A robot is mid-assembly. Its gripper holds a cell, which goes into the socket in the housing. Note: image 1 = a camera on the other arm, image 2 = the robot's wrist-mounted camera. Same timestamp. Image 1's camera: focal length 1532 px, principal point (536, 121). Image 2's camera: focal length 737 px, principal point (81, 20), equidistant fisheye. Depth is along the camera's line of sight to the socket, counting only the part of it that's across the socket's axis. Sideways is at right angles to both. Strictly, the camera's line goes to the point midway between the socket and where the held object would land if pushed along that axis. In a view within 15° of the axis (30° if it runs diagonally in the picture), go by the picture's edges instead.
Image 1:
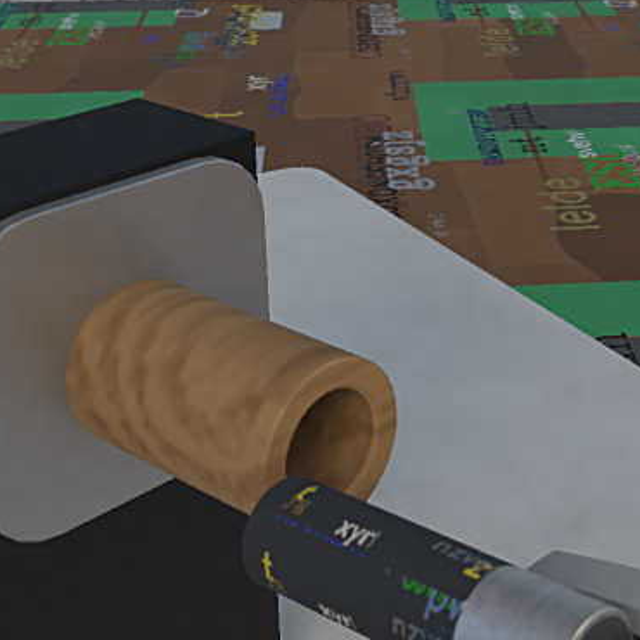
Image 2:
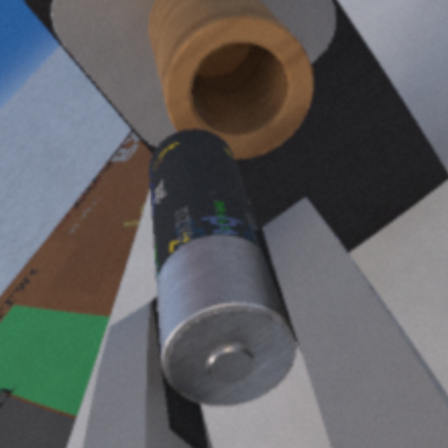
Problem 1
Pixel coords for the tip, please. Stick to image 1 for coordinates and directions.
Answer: (283, 529)

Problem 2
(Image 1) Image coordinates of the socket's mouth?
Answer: (334, 448)

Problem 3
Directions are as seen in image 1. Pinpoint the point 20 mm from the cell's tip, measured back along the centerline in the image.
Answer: (395, 582)

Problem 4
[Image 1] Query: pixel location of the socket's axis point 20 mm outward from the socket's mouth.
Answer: (444, 497)

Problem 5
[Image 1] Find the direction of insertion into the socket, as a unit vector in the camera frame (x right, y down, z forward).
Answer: [-0.78, -0.19, 0.60]

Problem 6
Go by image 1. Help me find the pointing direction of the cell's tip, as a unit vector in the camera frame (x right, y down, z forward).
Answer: [-0.78, -0.15, 0.61]

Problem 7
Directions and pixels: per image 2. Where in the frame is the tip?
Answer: (192, 168)

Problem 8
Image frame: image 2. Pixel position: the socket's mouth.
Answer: (241, 91)

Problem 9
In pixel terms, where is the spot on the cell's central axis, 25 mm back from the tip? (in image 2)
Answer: (207, 243)

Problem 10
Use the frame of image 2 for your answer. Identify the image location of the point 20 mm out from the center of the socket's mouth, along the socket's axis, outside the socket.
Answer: (266, 138)

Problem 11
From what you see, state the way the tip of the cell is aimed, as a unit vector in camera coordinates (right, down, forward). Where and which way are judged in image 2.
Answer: [0.06, -0.22, 0.97]

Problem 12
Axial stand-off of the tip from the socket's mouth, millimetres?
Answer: 5 mm

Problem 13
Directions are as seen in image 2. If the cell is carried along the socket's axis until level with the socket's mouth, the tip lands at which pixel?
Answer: (188, 156)

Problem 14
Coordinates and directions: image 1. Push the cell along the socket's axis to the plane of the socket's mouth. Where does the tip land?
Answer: (258, 517)

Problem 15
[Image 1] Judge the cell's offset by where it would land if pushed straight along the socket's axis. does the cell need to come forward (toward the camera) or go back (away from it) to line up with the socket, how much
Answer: back, 8 mm

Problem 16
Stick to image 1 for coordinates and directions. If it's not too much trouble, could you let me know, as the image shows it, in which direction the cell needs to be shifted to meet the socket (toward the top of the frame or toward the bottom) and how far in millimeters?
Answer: Toward the top of the frame, 12 mm

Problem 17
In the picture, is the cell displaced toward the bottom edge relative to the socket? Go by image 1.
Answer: Yes

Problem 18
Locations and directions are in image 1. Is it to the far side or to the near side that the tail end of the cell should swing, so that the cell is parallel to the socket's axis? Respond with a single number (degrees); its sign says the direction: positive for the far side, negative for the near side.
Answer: 2

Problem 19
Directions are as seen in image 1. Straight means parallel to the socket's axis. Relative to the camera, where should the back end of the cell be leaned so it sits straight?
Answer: Away from the camera

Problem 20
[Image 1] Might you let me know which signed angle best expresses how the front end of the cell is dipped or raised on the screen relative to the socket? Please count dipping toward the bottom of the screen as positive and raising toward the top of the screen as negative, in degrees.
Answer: +2°

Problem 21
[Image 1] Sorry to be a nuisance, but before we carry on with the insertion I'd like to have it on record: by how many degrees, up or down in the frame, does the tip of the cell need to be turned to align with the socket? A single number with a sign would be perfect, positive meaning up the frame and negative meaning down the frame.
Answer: +2°
